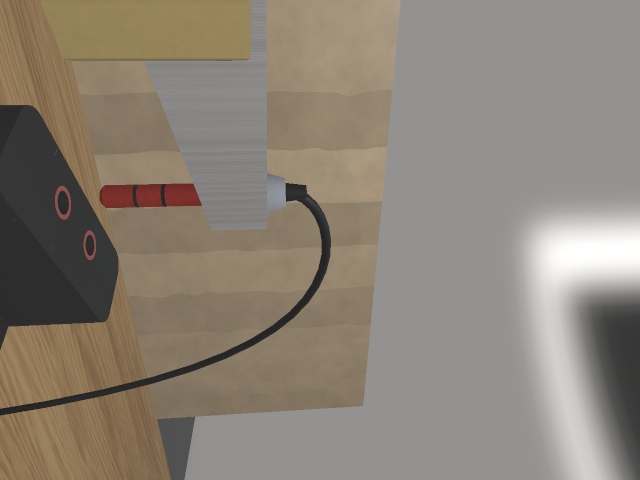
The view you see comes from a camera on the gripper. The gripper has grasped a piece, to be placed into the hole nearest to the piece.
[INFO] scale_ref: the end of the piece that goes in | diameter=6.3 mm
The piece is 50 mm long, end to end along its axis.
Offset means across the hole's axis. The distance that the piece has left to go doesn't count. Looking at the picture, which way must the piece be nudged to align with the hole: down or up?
Down

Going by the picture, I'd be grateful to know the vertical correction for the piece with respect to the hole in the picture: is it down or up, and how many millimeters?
Down, 1.4 mm

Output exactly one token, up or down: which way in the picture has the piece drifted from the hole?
up

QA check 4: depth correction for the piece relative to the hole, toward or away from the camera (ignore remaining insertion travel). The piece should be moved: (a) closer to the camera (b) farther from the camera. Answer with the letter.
b

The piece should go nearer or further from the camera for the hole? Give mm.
Further, 1.5 mm.
